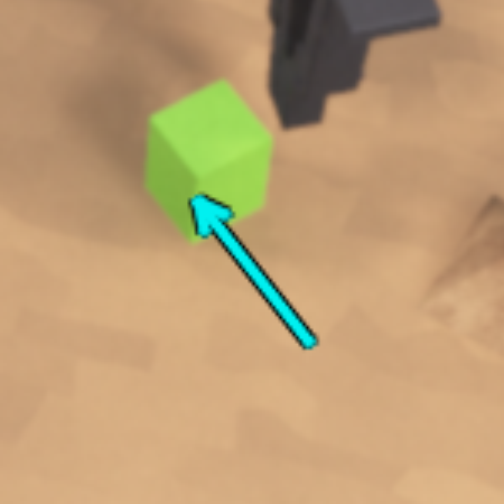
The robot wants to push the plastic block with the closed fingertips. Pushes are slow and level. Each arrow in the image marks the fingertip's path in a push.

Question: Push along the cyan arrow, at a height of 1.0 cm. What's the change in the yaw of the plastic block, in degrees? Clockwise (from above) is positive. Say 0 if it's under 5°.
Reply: 23
